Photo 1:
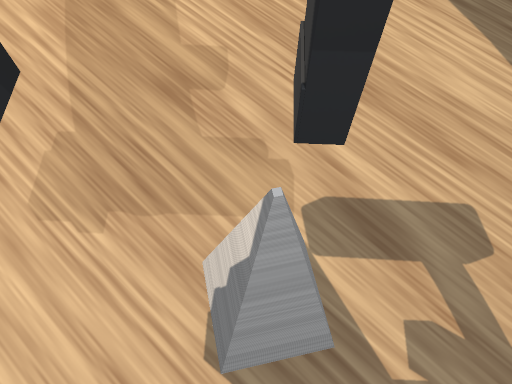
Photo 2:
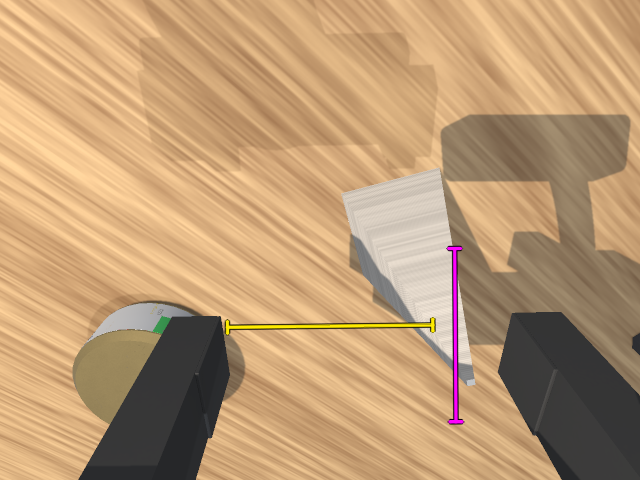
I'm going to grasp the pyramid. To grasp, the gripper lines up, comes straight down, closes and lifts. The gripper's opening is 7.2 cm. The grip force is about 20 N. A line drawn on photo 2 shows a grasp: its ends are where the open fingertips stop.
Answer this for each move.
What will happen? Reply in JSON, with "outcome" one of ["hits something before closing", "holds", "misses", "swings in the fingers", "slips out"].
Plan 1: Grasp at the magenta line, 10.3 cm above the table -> {"outcome": "holds"}
